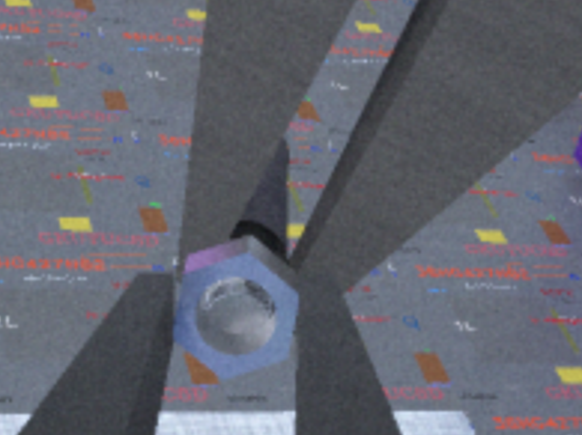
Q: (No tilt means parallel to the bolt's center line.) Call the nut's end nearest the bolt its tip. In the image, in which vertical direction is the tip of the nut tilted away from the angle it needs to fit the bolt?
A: Up
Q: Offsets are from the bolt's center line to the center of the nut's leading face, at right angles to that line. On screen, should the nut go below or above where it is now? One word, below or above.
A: below
